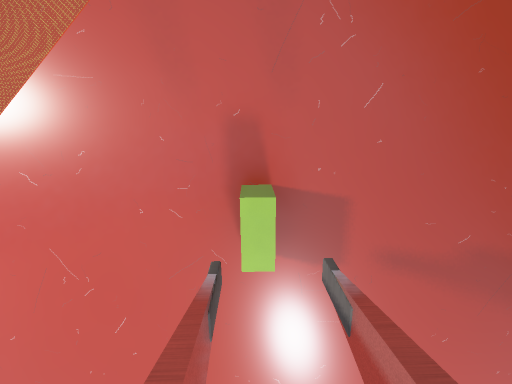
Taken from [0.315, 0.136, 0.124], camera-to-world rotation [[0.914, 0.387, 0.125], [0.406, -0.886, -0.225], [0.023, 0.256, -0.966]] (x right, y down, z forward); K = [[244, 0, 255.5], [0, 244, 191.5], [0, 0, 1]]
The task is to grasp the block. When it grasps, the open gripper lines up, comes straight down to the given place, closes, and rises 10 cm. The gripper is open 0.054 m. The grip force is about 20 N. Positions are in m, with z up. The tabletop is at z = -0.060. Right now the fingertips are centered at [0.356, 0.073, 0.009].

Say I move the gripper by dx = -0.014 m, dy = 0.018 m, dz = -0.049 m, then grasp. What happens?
It's held firmly, and lifts cleanly.
